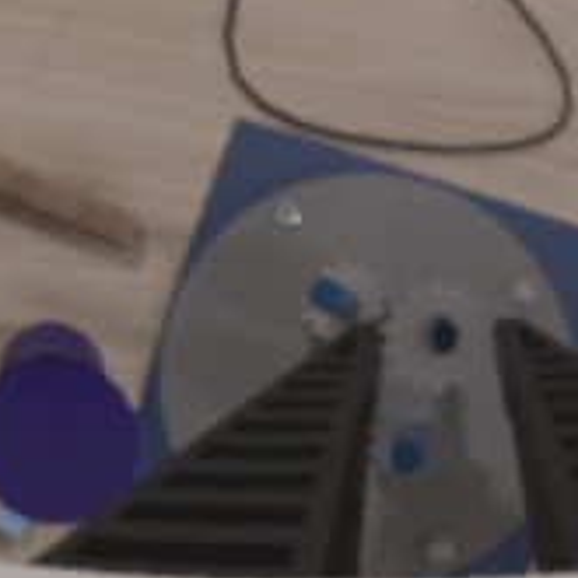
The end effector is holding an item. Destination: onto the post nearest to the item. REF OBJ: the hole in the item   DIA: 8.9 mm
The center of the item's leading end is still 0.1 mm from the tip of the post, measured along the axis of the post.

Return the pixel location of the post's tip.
[446, 335]

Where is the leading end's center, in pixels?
[438, 337]

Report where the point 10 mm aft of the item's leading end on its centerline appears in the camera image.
[437, 337]

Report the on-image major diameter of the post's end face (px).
36

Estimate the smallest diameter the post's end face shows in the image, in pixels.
35

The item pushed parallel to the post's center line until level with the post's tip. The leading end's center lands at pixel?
[438, 337]

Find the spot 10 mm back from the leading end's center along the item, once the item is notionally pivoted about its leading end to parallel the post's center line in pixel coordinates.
[437, 337]
